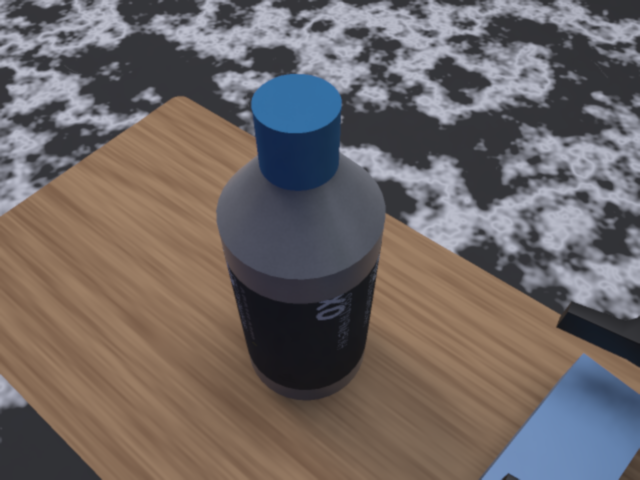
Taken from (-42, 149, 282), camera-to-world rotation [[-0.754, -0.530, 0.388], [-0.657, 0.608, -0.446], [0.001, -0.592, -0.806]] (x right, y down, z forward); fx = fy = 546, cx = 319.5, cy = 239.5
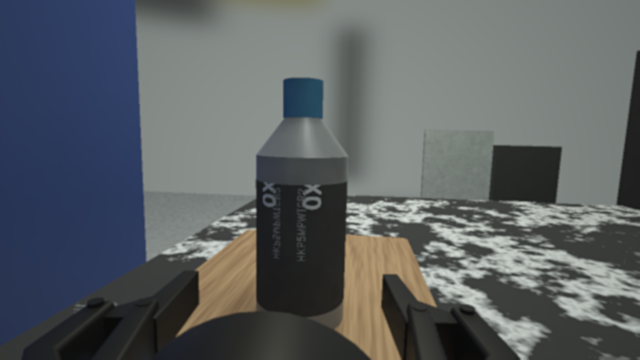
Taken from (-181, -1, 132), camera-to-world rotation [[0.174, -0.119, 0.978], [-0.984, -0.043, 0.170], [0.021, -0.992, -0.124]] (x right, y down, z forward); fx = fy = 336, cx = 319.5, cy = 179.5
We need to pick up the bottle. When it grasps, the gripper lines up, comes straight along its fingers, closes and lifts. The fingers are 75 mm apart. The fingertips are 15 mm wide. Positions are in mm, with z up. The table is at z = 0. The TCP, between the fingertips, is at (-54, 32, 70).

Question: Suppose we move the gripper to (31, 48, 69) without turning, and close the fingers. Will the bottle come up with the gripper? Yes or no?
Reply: No

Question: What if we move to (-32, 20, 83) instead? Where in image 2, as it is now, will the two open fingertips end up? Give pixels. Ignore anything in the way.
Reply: (246, 243) and (408, 246)

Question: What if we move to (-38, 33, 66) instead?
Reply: (215, 281) and (379, 284)

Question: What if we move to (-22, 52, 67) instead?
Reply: (195, 261) and (341, 264)

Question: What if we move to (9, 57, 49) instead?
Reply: (216, 272) and (338, 274)

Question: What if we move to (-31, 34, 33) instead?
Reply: (222, 340) and (375, 342)

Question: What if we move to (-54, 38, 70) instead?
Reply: (186, 286) and (367, 289)

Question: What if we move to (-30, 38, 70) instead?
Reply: (213, 265) and (368, 268)

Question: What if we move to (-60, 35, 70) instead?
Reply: (185, 293) and (374, 297)
